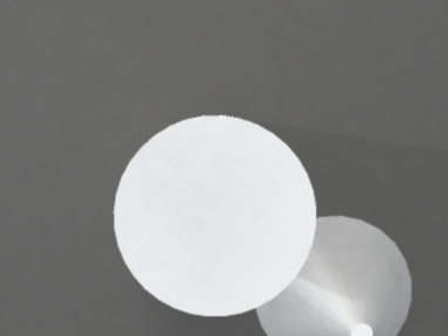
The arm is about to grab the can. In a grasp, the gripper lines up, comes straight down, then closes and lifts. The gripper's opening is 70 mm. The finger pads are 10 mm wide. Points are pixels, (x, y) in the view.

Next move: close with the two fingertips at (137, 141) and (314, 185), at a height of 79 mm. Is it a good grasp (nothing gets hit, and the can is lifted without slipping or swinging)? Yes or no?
Yes
